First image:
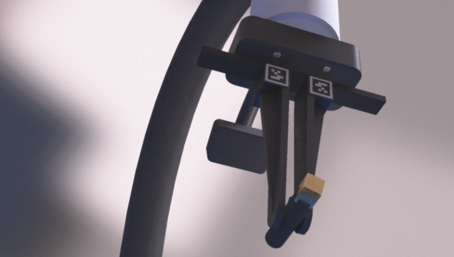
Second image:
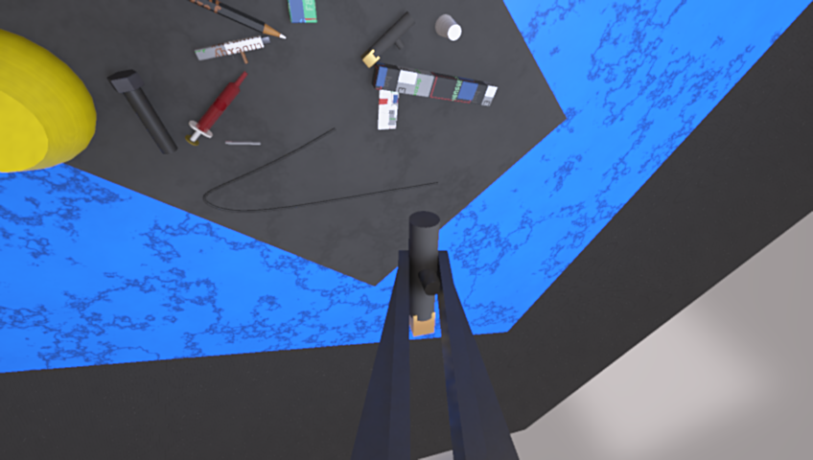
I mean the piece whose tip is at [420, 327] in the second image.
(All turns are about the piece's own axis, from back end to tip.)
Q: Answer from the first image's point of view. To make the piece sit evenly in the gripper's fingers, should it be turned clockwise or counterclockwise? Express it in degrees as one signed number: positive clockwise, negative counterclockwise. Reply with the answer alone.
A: -14
